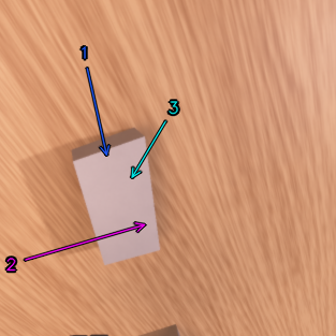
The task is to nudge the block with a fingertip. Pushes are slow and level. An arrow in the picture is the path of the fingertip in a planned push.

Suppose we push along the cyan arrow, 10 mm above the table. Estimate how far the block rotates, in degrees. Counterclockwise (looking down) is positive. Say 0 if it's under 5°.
22
